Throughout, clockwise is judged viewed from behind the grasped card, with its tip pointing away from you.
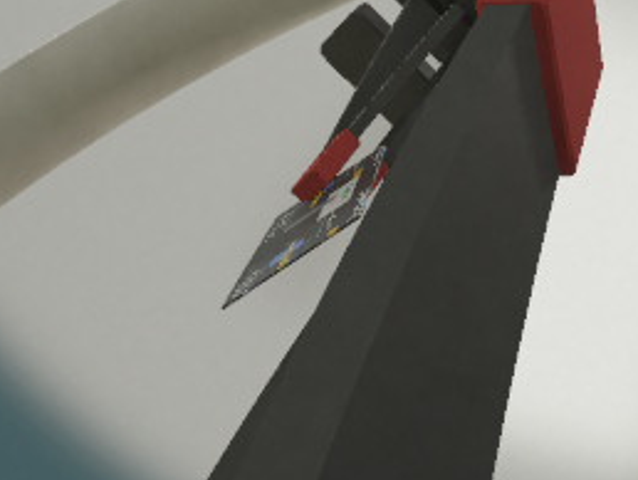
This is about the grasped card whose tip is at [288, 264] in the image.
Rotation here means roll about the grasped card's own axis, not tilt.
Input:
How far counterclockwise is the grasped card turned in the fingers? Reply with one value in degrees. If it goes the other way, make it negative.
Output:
+13.3
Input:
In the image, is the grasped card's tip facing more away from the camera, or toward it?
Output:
Toward
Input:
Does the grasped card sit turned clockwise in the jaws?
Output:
No
